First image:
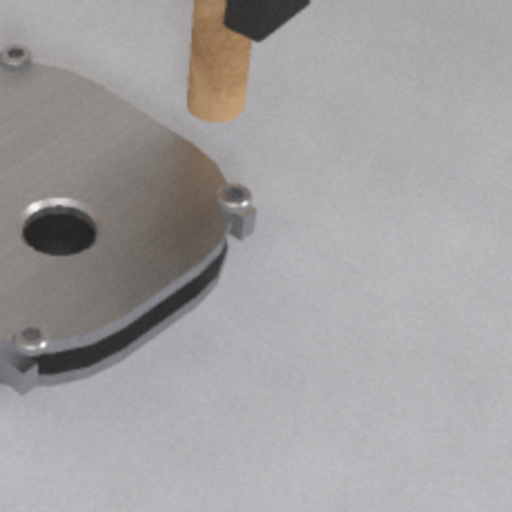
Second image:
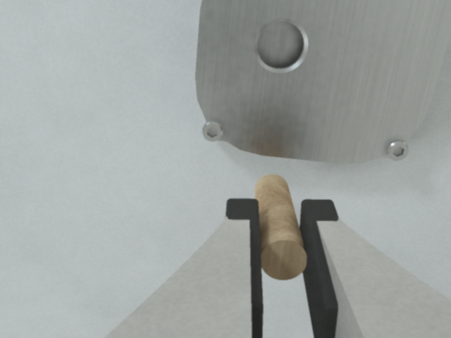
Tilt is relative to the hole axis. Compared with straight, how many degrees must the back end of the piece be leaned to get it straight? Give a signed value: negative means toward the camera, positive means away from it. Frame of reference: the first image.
+2°

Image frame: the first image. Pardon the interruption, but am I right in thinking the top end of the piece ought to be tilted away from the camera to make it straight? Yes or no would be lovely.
Yes

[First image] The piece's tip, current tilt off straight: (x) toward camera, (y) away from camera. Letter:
y

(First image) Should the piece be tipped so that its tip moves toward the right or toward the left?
Its tip should move toward the left.

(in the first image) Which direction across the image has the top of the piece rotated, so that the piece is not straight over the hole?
Left

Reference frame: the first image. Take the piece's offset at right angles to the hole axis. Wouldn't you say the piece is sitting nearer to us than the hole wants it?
No

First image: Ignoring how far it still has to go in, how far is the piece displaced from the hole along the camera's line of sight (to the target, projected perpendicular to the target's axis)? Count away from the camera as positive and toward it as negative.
+30.3 mm

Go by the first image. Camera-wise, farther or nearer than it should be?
Farther

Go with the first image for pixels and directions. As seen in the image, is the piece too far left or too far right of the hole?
Too far right

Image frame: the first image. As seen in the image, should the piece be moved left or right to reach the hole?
Left

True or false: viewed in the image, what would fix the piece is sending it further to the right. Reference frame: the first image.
False
